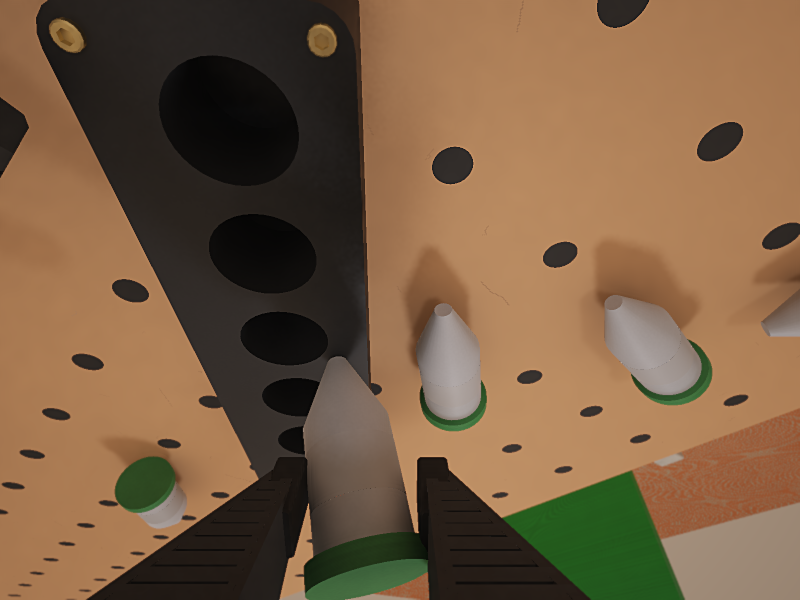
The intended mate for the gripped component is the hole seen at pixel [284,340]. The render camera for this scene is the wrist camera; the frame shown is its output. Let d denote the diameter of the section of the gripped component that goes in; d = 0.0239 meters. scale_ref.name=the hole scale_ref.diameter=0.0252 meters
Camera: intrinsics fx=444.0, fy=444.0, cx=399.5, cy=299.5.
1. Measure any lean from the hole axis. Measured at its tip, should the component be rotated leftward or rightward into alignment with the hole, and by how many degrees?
Rightward, 10°
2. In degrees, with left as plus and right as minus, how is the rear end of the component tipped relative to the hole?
-10°
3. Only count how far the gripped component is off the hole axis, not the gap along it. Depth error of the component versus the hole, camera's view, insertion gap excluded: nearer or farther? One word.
farther
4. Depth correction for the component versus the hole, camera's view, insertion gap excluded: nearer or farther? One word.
nearer
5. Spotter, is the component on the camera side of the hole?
No
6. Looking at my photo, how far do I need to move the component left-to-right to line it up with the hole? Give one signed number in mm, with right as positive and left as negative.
-16 mm
